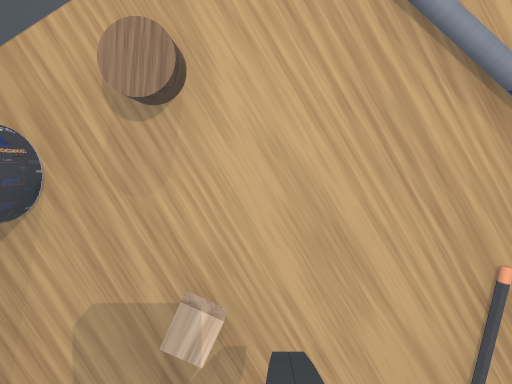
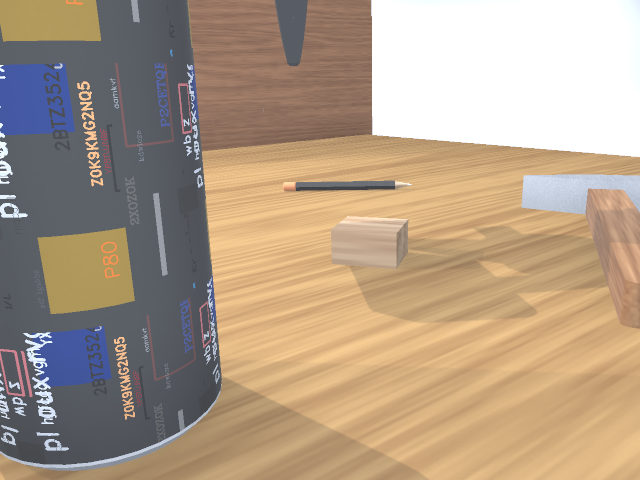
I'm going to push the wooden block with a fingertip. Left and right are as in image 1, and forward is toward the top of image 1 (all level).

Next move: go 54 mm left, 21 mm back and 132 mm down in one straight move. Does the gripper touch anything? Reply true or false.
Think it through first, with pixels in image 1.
Path of the gripper's tip: (287, 357) to (204, 287)
Height above the table: 104 mm to -28 mm
After 104 mm, a finger hits the wooden block at (204, 312).
Answer: true
